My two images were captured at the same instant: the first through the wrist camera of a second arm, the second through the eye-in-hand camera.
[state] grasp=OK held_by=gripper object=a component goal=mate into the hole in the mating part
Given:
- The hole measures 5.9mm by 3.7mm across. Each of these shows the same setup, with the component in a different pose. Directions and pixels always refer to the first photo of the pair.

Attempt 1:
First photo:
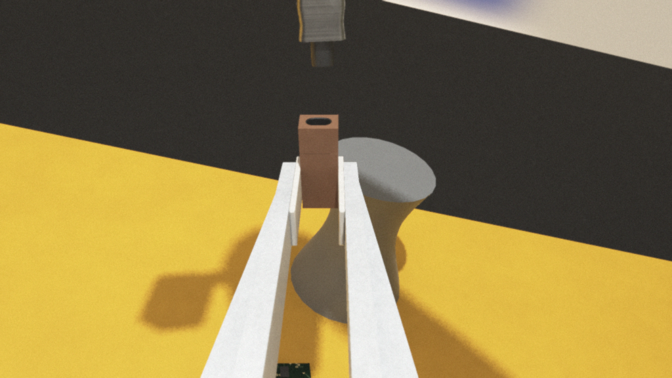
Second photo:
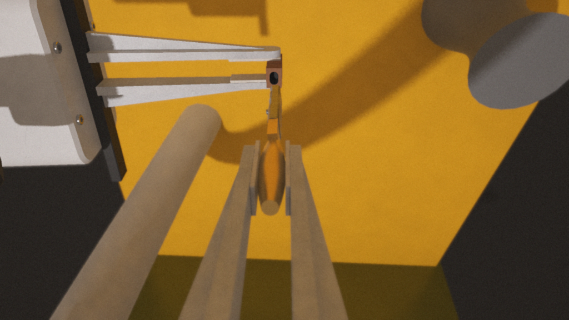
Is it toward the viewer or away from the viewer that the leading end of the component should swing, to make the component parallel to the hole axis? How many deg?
0 degrees
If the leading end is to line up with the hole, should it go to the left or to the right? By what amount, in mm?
Left, 1 mm
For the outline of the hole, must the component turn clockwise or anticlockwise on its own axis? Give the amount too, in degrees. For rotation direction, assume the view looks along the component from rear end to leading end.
Clockwise, 5 degrees
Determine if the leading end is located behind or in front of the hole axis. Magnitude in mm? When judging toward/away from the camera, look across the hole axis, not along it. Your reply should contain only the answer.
Behind, 1 mm
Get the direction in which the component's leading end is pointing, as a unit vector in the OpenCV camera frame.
[0.02, 0.82, 0.57]

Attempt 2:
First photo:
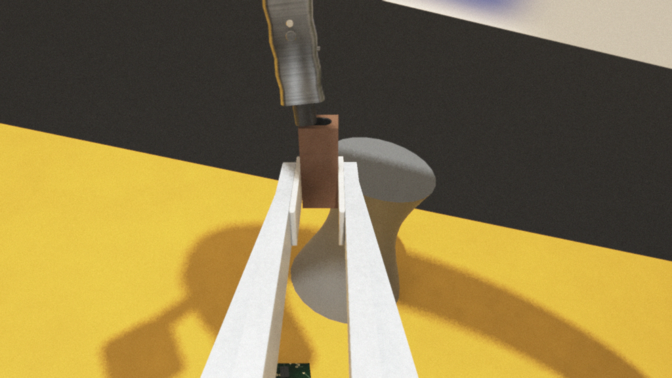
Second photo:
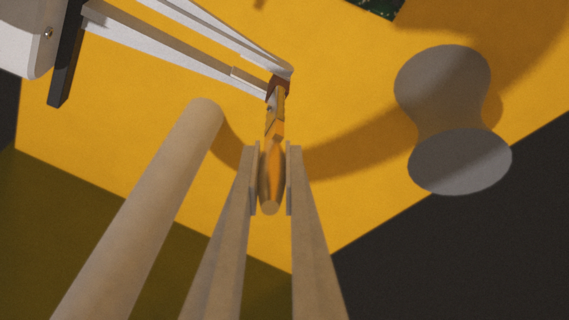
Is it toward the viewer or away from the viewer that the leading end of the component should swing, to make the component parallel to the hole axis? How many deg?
0 degrees
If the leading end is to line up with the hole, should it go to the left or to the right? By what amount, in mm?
Right, 3 mm
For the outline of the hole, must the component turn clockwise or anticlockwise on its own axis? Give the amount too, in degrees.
Clockwise, 1 degree
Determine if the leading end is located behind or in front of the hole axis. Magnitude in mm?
In front, 2 mm
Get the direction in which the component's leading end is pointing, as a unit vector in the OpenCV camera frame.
[0.10, 0.81, 0.57]

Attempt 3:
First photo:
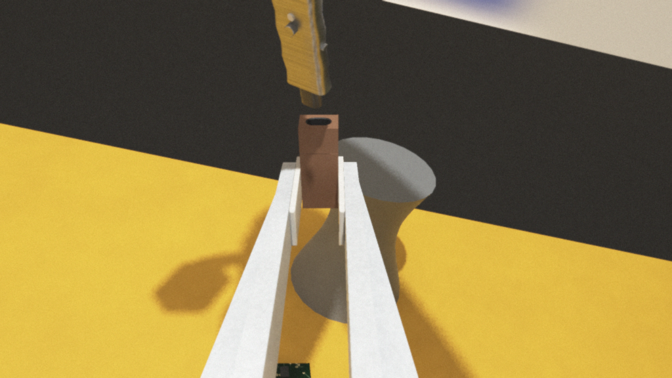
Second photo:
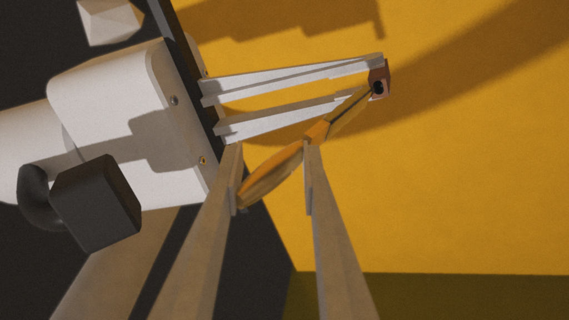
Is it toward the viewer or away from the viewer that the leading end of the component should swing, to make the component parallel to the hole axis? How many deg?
Toward, 20 degrees
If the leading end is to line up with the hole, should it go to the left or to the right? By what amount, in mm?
Right, 1 mm
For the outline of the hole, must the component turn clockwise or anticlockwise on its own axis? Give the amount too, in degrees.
Anticlockwise, 32 degrees
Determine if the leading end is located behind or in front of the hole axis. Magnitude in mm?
In front, 3 mm
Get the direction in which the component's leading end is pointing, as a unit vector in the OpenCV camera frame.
[0.07, 0.56, 0.83]

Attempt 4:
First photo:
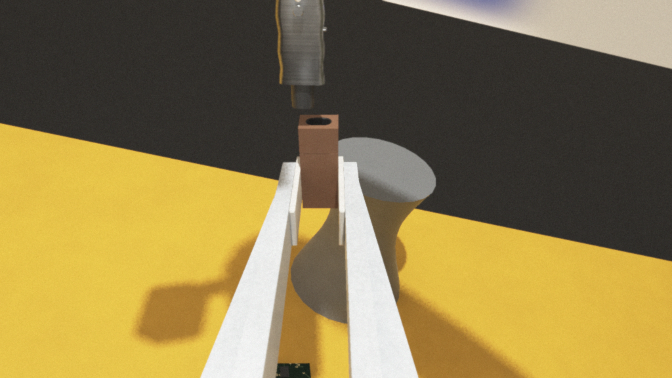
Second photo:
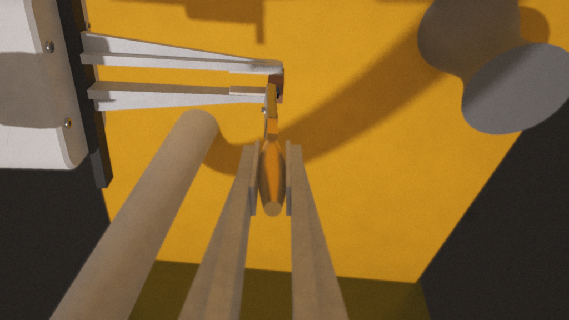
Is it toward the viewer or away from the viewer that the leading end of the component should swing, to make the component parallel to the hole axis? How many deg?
Away, 2 degrees
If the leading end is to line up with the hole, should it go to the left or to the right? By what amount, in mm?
Right, 4 mm
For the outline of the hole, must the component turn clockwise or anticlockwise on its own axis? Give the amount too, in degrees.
Anticlockwise, 3 degrees
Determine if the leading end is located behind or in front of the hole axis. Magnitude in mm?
In front, 2 mm
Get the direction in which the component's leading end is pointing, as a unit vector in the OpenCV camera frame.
[-0.01, 0.84, 0.54]

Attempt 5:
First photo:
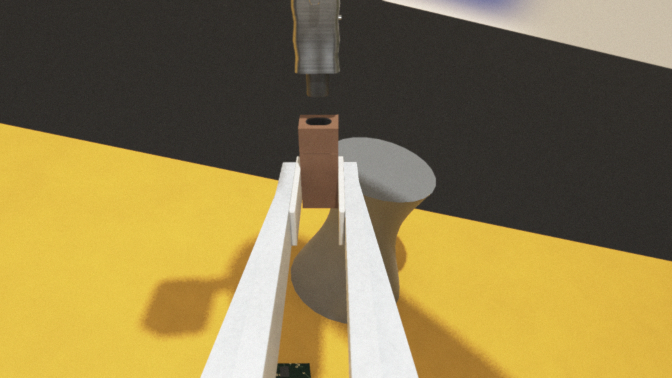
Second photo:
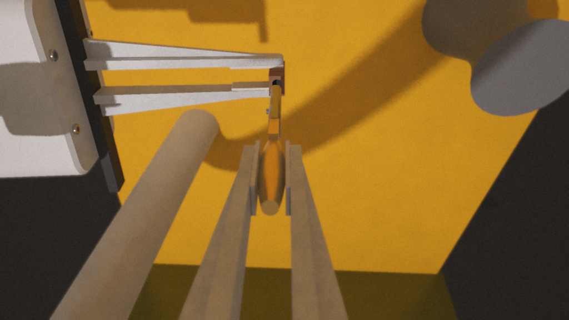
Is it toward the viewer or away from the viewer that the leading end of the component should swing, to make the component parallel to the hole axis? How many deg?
0 degrees
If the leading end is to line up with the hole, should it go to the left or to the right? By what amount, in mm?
0 mm
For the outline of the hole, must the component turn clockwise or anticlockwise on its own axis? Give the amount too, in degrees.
0 degrees
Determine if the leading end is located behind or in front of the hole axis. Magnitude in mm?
0 mm
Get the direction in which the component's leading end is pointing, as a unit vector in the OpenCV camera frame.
[0.00, 0.81, 0.58]
